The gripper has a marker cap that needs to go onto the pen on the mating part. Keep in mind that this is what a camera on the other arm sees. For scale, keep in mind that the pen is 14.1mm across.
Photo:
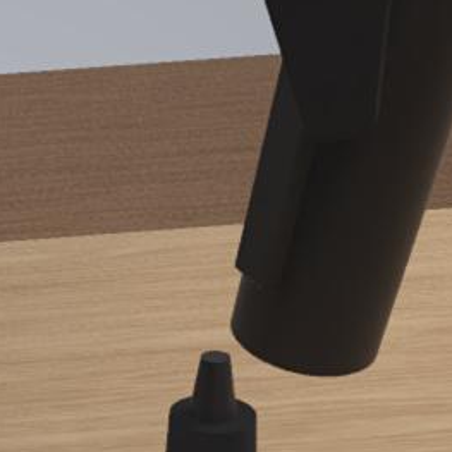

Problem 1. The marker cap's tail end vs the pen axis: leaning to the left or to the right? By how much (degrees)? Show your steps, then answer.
Bottom at (302, 337)
30 mm back along its center line: (363, 122)
If it were straight, that would be at (322, 110)
The difference has a component of 40.3 px to the right
At about 8.87 px/mm, that's 40.3 / 8.87 = 4.5 mm
Its tail end leans asin(4.5 / 30) = 9° that way, so its bottom points to the left
Answer: 9 degrees right
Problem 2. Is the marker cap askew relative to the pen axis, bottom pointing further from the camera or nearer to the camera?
further
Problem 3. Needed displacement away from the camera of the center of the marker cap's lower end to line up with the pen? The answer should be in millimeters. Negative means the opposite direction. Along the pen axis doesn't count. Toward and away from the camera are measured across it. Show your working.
Bottom at (302, 337), pen at (215, 356)
Gap along the axis ≈ 7.3 mm
Pushed straight on, it lands at (298, 387)
Its miss has a component of 25.7 px nearer to the camera
Scale that way ≈ 2.99 px/mm
Offset = 25.7 / 2.99 = 8.6 mm
Answer: 8.6
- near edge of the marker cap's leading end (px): (300, 375)
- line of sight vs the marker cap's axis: 61 degrees
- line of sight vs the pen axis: 66 degrees
